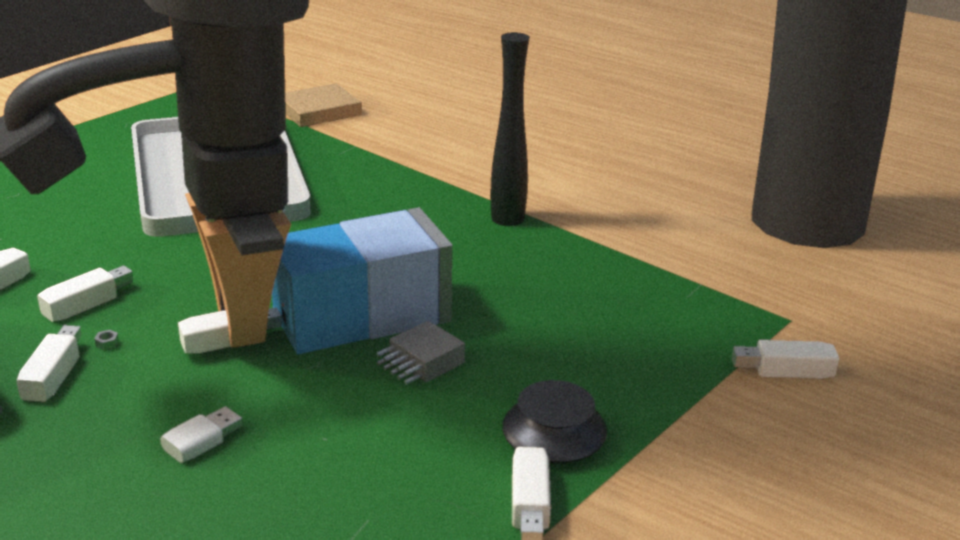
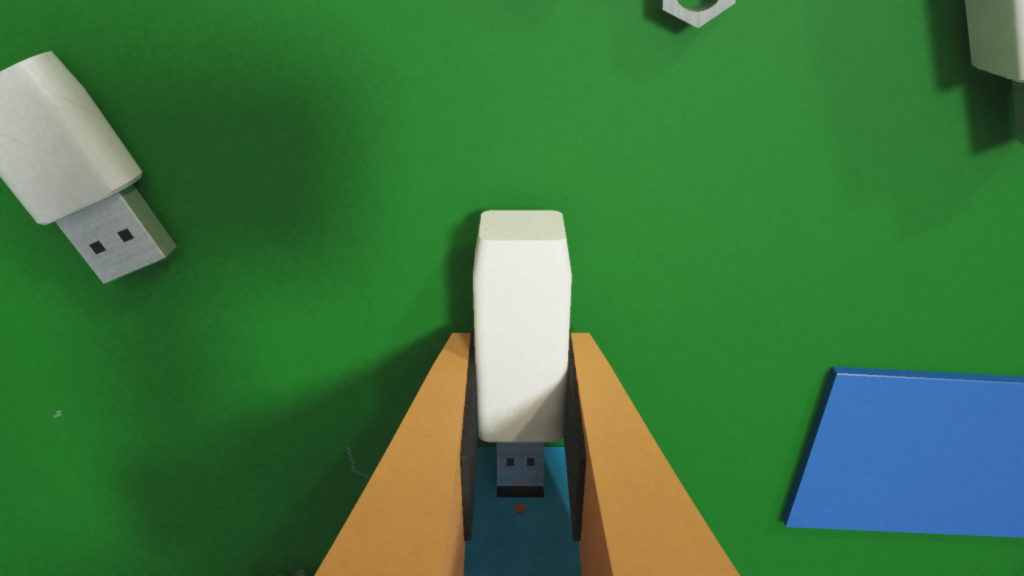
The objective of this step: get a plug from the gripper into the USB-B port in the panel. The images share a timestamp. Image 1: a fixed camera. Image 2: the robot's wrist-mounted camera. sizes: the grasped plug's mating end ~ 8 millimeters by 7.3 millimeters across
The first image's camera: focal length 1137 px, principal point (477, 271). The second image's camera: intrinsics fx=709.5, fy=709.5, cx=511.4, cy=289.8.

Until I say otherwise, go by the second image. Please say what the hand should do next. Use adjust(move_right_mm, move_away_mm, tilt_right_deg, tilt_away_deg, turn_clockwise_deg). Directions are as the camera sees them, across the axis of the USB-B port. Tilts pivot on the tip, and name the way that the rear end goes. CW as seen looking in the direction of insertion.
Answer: adjust(0.0, 0.0, 0, 0, 0)
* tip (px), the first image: (279, 317)
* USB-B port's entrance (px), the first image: (284, 316)
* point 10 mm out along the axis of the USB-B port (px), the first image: (264, 320)
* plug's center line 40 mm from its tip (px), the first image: (198, 334)
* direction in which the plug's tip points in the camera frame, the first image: [0.91, -0.19, 0.37]
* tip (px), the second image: (520, 472)
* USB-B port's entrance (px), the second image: (520, 482)
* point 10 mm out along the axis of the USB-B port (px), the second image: (520, 438)
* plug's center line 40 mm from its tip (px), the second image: (521, 271)
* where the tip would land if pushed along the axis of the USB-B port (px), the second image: (519, 482)
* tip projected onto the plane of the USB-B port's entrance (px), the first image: (284, 316)
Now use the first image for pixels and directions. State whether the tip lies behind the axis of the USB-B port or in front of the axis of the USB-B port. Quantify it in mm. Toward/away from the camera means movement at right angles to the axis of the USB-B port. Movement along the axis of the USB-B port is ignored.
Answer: 0.0 mm
